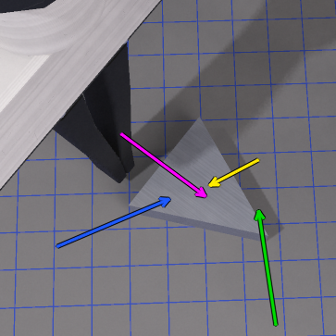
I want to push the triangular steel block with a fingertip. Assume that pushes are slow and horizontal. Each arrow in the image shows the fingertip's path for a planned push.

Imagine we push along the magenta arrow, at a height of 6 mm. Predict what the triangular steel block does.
It slides along with almost no turn.
